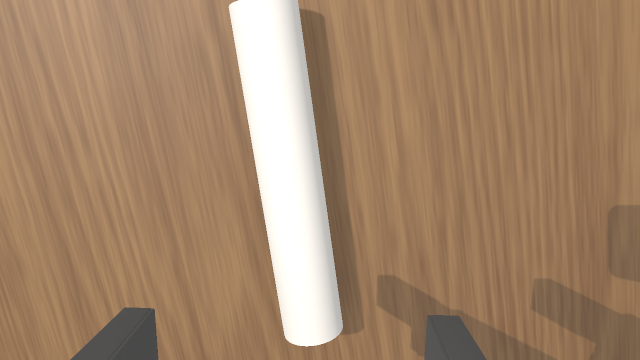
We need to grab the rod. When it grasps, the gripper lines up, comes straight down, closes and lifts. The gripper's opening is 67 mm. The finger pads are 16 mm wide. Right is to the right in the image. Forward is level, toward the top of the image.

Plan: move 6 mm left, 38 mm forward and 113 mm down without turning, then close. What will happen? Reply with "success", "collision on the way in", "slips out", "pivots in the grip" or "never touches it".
success
